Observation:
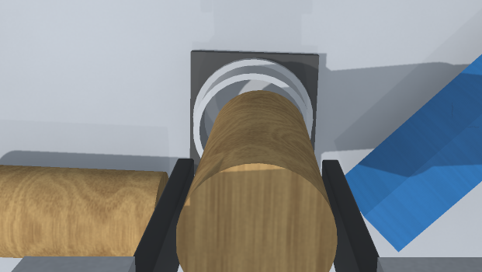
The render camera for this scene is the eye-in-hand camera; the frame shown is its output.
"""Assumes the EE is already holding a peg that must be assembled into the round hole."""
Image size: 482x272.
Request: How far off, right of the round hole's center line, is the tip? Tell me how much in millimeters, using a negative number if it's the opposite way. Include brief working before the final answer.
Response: Tip at (259, 136), round hole at (252, 131)
Gap along the axis ≈ 1.4 mm
Pushed straight in, it lands at (259, 135)
Its miss has a component of 7.4 px right
Scale that way ≈ 3.26 px/mm
Offset = 7.4 / 3.26 = 2.3 mm
So: 2.3
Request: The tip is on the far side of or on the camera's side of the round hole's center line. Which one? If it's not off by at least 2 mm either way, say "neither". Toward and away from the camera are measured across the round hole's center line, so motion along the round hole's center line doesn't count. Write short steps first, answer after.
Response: Tip at (259, 136), round hole at (252, 131)
Gap along the axis ≈ 1.4 mm
Pushed straight in, it lands at (259, 135)
Its miss has a component of 3.4 px away from the camera
Scale that way ≈ 3.15 px/mm
Offset = 3.4 / 3.15 = 1.1 mm
So: neither
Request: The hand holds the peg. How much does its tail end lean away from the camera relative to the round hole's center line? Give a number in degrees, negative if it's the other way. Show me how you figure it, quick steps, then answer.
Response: Tip at (259, 136)
50 mm back along its center line: (257, 208)
If it were straight, that would be at (258, 211)
The difference has a component of 2.9 px towards the camera
At about 4.6 px/mm, that's 2.9 / 4.6 = 0.6 mm
Its tail end leans asin(0.6 / 50) = 1° that way, so its tip points away from the camera
So: -1
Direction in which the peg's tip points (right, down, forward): [-0.02, -0.15, 0.99]
